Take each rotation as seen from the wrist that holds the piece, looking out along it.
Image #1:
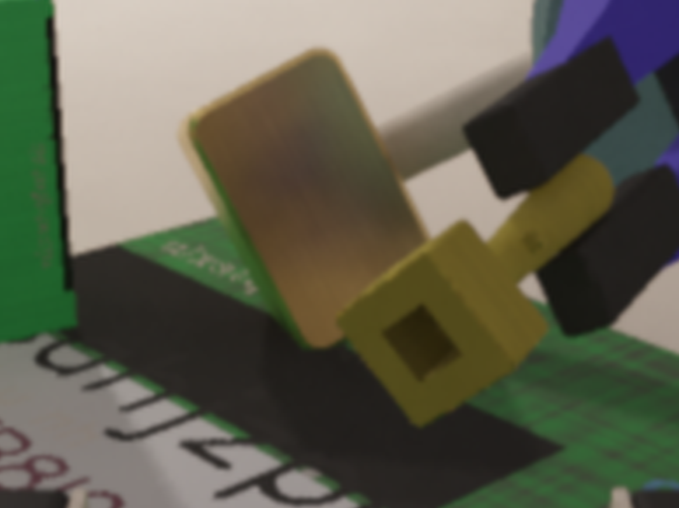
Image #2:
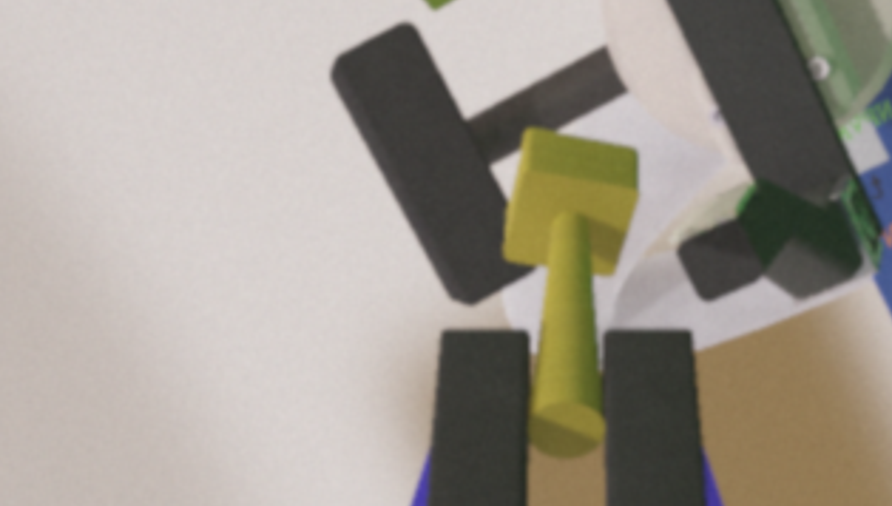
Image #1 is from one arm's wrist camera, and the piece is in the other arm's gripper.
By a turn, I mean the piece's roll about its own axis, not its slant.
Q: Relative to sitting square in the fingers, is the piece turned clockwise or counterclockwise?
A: Clockwise

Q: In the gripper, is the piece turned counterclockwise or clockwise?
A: Clockwise
